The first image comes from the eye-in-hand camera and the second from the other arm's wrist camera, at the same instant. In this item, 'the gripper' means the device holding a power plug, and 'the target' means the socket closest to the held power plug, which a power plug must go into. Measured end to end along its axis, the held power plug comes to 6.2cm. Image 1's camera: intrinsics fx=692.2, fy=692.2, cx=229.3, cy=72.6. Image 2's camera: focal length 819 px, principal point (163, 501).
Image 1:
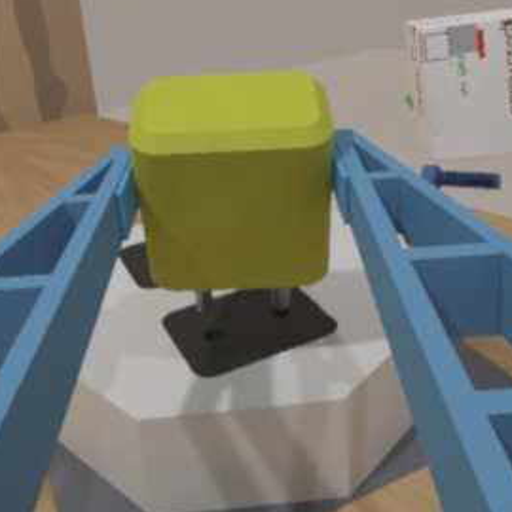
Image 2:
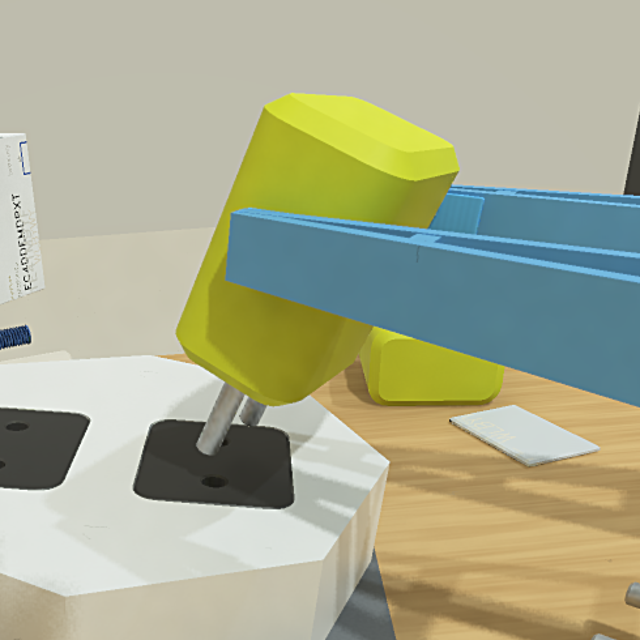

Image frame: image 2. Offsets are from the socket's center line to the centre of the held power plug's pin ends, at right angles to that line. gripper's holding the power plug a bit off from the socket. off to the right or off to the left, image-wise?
to the right

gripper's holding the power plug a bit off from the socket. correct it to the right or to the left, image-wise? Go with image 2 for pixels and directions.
to the left

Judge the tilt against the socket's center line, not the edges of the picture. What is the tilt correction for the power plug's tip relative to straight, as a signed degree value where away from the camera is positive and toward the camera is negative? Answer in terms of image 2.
-6°

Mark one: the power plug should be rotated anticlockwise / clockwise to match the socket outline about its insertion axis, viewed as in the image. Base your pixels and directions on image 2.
anticlockwise

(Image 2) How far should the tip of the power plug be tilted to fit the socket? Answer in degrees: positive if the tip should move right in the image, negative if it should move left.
+18°

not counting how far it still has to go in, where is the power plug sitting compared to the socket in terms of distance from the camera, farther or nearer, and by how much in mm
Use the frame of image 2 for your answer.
nearer, 1.5 mm
